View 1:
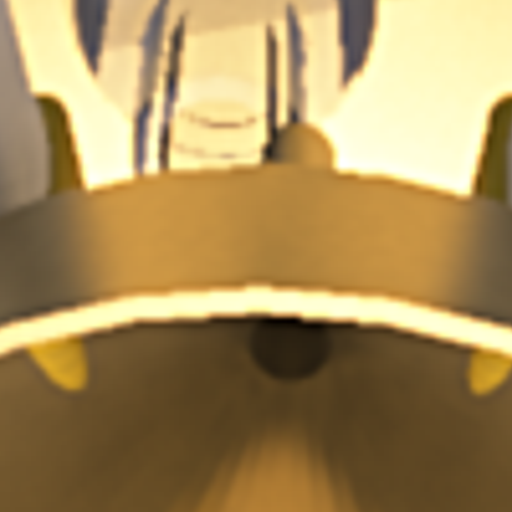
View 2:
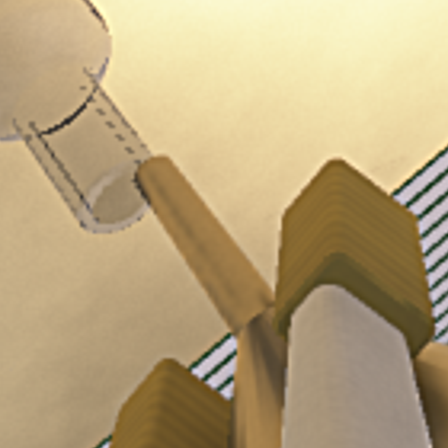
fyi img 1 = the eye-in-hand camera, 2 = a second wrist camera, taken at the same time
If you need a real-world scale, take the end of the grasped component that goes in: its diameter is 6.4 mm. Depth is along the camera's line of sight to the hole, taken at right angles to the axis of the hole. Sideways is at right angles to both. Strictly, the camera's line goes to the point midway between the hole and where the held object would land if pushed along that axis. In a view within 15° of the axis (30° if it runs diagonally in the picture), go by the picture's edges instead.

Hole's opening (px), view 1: (218, 156)
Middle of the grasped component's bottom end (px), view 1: (299, 158)
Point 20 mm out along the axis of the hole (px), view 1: (211, 303)
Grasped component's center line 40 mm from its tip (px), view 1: (282, 500)
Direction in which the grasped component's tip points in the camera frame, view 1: [0.03, -0.63, 0.77]
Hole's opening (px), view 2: (123, 198)
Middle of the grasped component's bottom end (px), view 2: (152, 171)
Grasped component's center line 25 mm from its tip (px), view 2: (267, 333)
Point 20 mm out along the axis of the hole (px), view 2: (211, 321)
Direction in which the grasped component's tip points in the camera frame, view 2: [-0.47, -0.60, 0.65]
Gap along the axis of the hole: 1.2 mm
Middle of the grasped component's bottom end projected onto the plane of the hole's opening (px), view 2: (147, 164)
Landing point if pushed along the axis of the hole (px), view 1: (298, 150)
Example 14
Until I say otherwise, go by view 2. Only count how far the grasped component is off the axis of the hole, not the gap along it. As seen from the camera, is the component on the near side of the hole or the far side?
near
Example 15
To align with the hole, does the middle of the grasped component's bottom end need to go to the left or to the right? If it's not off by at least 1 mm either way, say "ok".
Left
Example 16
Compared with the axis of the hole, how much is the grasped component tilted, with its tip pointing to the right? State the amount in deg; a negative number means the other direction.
1
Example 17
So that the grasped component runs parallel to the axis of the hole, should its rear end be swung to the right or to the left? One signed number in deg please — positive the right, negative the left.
1
